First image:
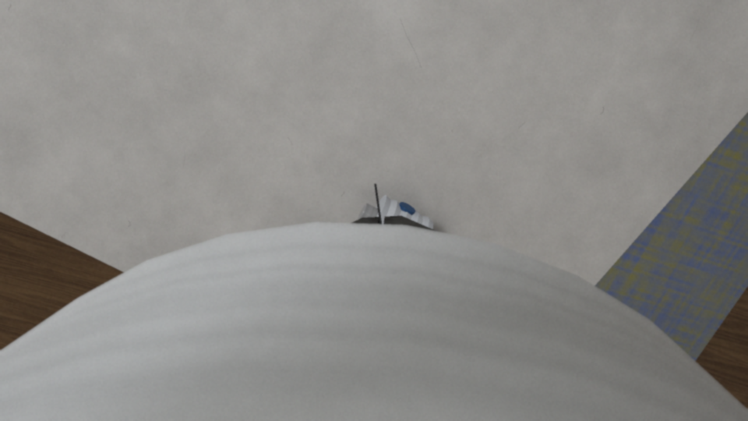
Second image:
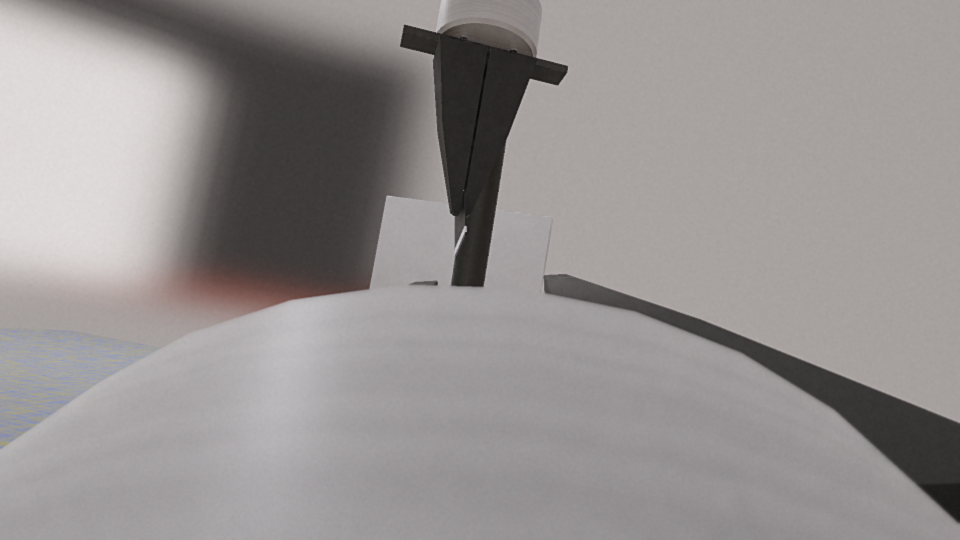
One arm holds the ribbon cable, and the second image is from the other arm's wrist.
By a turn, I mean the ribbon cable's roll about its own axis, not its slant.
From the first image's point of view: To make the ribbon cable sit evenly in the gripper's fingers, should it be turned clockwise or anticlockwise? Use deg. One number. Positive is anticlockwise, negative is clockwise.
-5
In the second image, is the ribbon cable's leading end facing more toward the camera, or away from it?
toward
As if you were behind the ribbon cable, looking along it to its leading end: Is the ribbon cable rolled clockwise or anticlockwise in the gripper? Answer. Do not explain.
anticlockwise
